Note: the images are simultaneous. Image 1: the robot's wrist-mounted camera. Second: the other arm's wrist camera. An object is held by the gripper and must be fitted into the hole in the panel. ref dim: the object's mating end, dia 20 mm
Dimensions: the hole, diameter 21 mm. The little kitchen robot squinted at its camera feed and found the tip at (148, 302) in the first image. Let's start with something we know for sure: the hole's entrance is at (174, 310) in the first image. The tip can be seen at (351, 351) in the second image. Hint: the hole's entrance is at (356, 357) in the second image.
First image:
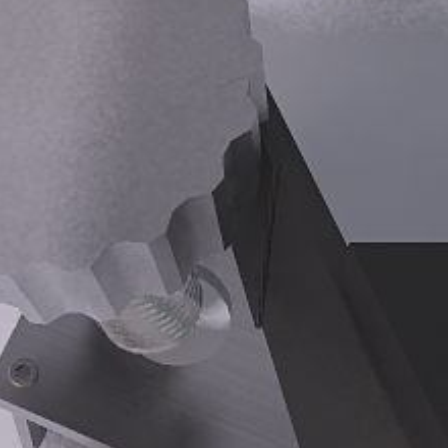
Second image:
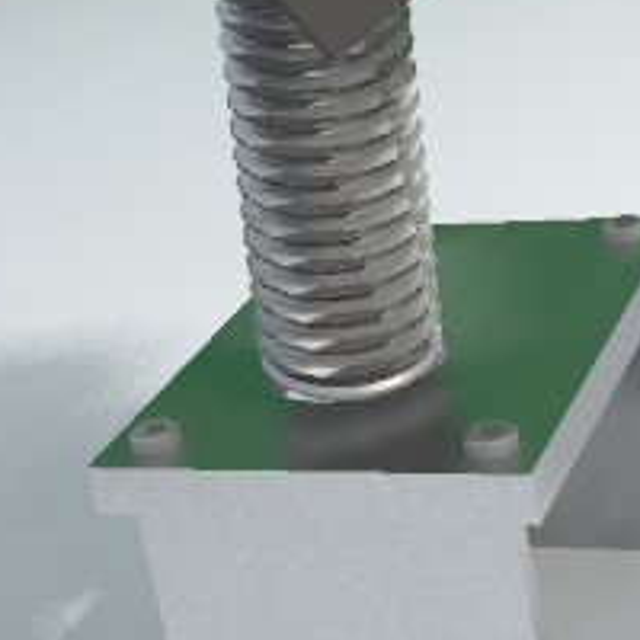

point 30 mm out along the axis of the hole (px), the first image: (182, 228)
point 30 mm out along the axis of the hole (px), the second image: (302, 97)
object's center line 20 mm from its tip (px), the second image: (332, 186)
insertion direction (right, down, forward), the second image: [0.20, 0.96, 0.20]
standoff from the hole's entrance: 2.8 mm
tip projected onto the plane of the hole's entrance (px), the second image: (356, 375)
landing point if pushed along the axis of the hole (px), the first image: (148, 309)
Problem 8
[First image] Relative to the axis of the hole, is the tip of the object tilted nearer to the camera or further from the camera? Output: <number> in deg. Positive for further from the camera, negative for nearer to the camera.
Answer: 6.0
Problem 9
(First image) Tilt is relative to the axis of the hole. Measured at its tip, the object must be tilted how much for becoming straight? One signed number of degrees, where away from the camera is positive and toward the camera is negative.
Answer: -6.0°
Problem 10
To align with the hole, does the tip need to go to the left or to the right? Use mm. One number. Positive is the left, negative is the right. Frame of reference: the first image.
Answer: -4.8
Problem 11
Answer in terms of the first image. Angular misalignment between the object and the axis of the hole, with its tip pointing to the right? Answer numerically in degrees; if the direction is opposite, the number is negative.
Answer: 9.2
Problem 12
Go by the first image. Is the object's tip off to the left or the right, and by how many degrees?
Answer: The right, 9.2°
